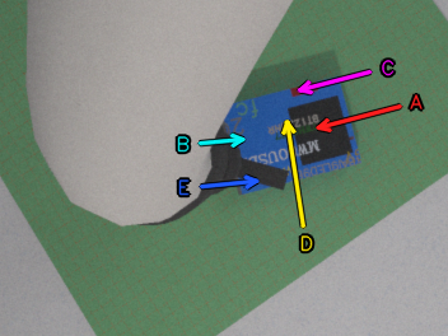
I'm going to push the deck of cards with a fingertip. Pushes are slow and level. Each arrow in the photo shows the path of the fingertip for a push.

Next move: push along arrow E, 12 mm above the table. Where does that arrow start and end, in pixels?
From [201, 186] to [256, 181]

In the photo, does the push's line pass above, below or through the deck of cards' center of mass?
Below it

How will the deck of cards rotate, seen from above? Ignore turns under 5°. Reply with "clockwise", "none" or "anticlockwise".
anticlockwise
